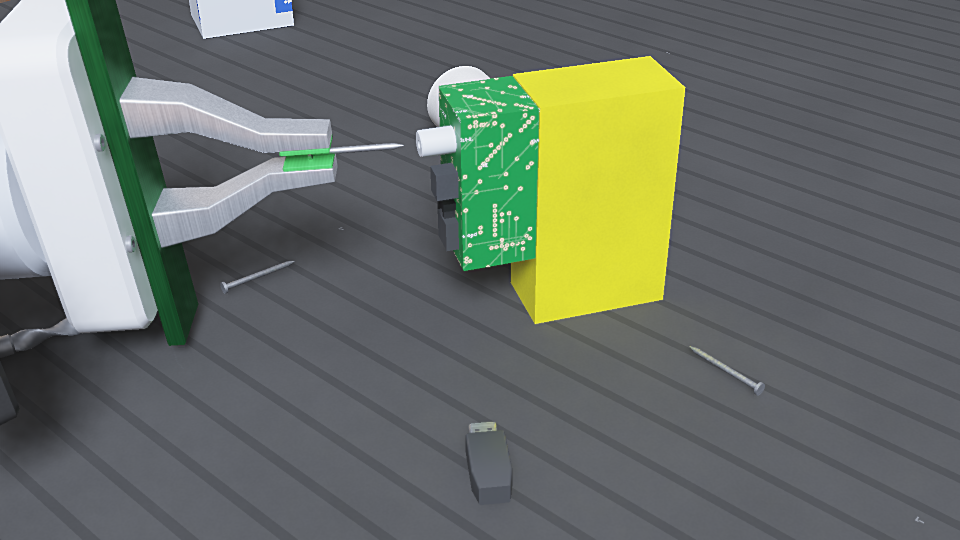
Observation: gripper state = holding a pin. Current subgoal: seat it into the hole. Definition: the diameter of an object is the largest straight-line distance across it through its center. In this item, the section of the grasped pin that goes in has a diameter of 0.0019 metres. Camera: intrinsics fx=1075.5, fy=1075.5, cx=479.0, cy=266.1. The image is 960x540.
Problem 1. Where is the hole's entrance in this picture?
(418, 144)

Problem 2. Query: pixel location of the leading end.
(403, 145)

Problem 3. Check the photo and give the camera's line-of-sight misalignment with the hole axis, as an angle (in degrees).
78

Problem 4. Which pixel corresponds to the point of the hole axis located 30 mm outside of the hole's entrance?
(321, 158)

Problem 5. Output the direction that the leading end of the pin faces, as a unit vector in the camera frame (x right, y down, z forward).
[1.00, -0.07, -0.02]

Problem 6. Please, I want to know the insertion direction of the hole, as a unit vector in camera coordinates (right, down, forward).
[0.96, -0.17, 0.24]

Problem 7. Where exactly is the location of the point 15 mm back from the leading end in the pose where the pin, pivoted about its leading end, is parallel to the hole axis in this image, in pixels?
(354, 152)

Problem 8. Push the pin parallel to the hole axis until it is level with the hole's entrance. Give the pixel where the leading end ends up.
(420, 142)

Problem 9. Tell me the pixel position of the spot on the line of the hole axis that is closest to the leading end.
(401, 146)

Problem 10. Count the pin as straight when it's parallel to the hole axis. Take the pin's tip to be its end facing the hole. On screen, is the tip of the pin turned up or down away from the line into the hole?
down

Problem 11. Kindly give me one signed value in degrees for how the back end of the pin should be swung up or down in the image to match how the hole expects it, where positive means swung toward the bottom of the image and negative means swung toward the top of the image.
+4°

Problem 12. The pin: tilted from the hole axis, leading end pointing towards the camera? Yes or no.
Yes

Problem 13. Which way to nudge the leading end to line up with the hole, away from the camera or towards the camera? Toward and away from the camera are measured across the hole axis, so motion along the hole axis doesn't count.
Away
